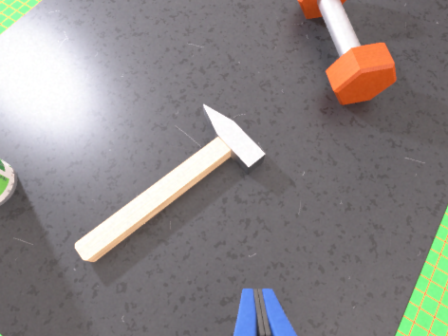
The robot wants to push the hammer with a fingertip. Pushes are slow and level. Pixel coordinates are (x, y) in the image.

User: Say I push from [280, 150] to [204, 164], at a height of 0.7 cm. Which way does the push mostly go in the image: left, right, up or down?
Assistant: left

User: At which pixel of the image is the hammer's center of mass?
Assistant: [225, 147]

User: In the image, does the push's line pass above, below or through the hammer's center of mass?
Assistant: Below it

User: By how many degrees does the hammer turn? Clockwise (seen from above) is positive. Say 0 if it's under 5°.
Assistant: 64
